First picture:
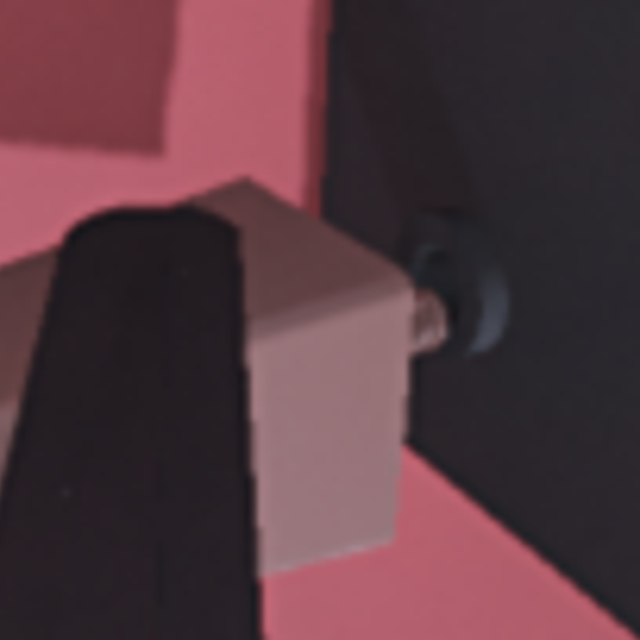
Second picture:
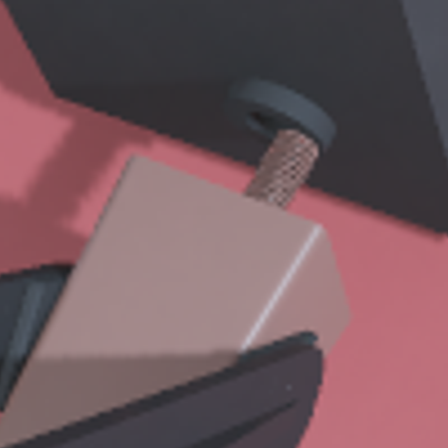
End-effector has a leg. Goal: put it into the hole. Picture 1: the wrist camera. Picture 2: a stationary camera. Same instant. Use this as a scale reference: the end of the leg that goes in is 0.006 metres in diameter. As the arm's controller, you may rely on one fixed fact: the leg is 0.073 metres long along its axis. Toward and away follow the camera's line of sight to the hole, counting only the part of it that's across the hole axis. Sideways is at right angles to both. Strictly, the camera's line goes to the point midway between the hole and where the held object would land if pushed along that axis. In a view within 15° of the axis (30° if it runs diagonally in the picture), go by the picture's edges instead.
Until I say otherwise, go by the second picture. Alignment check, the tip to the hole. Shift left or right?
Left

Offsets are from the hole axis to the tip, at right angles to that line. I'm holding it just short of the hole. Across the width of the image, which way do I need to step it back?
To the left.

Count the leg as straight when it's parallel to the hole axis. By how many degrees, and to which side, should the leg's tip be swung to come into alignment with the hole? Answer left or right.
3 degrees, left

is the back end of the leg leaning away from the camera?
no

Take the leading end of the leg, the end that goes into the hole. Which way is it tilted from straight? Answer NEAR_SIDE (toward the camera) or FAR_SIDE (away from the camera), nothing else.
FAR_SIDE

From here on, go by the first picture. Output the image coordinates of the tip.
(428, 316)

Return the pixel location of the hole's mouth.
(436, 284)

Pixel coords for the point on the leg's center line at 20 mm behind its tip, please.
(264, 368)

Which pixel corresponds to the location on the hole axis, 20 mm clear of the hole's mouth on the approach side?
(263, 333)

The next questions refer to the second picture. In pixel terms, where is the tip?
(299, 142)

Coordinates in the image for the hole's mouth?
(273, 129)

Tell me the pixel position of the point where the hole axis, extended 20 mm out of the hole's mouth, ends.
(199, 269)

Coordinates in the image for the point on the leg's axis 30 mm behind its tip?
(178, 349)

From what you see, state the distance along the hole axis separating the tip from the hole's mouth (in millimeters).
0.3 mm

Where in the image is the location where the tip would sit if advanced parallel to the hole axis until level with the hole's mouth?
(300, 140)

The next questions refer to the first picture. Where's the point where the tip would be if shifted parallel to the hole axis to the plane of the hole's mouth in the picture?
(431, 315)

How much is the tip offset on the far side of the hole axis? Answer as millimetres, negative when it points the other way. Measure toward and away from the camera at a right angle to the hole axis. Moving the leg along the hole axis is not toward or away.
2.5

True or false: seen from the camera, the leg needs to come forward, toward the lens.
True
